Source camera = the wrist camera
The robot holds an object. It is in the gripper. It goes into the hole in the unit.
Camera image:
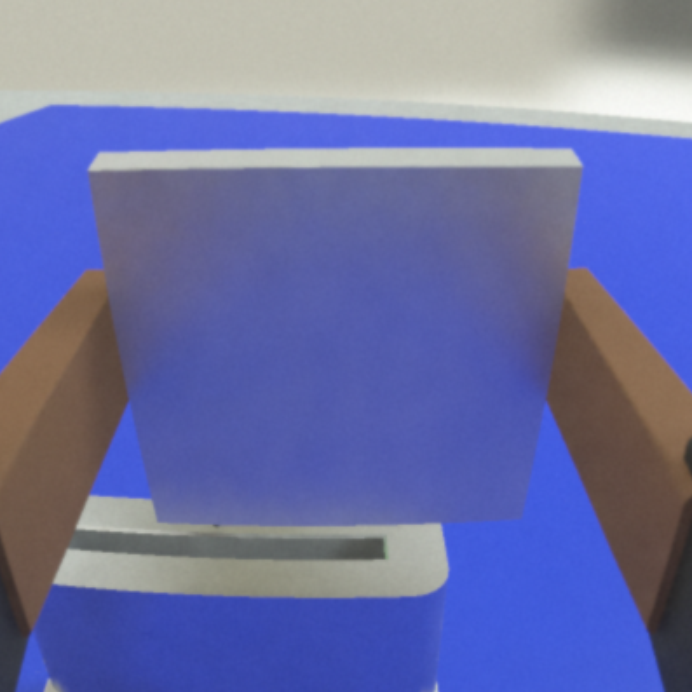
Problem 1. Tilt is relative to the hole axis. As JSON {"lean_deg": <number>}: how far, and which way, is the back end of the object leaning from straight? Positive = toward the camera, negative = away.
{"lean_deg": 9.2}
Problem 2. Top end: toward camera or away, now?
toward
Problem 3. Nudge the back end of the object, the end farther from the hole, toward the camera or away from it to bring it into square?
Away from it
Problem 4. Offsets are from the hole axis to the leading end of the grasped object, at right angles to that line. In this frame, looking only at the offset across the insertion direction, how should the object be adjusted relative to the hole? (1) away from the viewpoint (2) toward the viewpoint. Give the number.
1
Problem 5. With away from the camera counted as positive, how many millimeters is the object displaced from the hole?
-7.4 mm
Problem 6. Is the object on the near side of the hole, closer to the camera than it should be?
Yes
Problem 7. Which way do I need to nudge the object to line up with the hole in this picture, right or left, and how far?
Left, 24.1 mm
